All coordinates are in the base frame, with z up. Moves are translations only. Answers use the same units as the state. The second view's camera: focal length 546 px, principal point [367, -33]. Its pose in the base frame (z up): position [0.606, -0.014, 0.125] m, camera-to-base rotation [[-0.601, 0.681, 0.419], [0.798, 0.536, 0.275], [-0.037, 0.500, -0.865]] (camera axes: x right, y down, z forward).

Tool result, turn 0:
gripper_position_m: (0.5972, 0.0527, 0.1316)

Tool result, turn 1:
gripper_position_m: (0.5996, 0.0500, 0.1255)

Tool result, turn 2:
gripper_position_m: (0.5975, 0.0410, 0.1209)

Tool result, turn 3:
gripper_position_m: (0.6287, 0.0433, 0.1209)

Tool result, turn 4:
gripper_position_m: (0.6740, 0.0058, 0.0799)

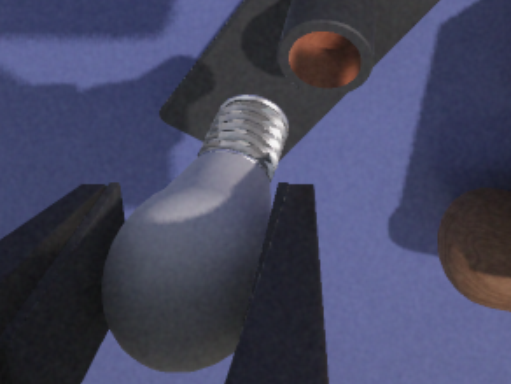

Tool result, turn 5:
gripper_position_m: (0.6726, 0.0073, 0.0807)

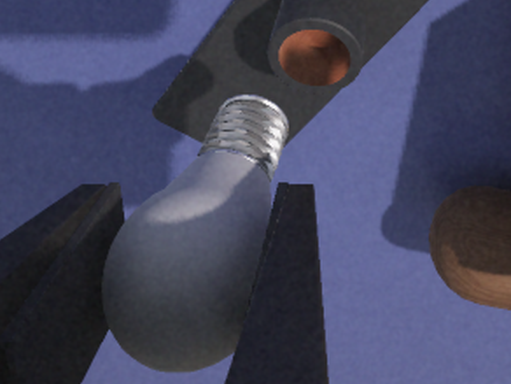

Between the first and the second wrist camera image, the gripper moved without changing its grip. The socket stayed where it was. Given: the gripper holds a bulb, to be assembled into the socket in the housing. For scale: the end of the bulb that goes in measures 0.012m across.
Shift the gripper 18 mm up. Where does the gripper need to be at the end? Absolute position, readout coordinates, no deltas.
(0.6726, 0.0073, 0.0987)
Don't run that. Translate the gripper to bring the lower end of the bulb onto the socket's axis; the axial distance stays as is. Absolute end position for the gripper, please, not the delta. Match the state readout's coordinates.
(0.6676, 0.0136, 0.0807)
